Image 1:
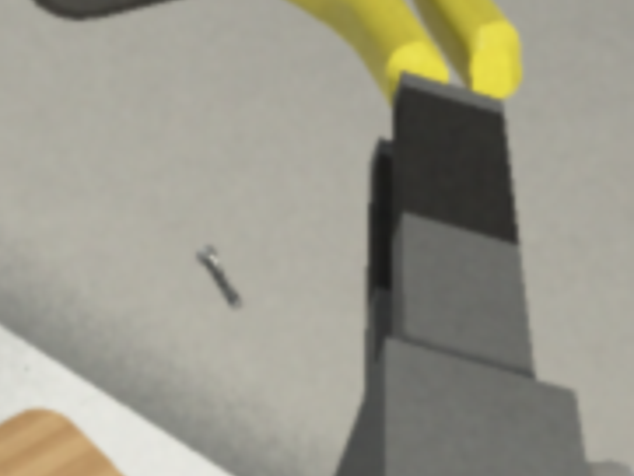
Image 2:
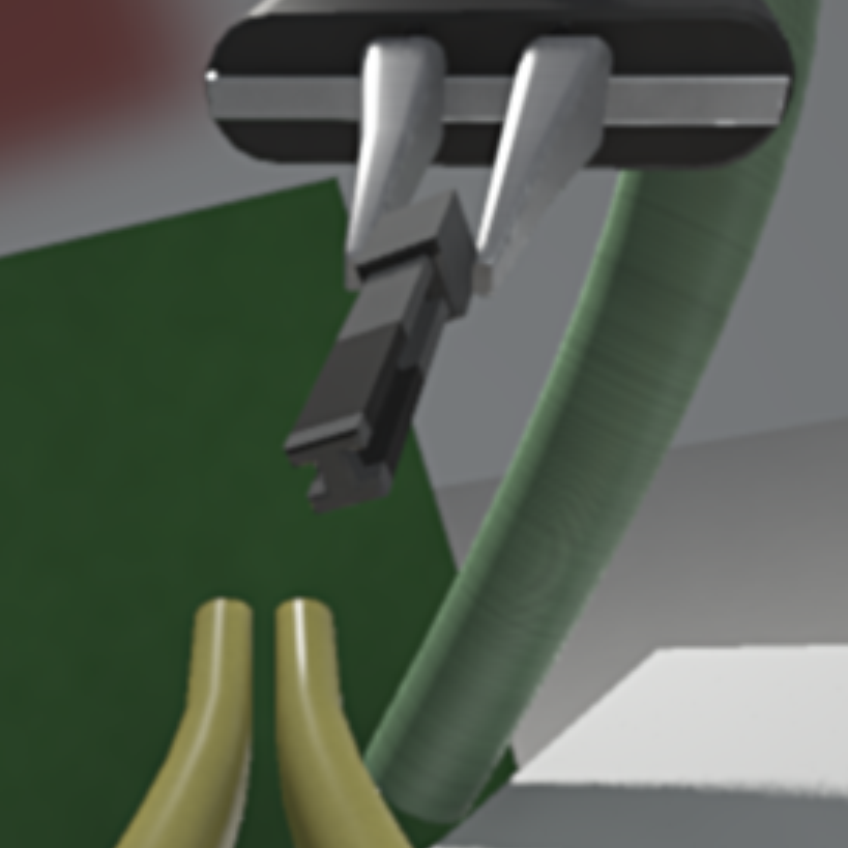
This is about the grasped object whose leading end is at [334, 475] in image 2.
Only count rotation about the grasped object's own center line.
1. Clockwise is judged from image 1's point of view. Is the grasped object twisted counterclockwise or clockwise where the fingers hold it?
clockwise

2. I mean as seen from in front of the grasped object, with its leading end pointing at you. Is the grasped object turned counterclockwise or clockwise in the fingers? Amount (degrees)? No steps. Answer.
counterclockwise, 22.9°

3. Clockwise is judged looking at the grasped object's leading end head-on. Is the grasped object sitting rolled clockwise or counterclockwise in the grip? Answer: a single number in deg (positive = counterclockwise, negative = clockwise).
22.9

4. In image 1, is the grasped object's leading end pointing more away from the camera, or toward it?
away
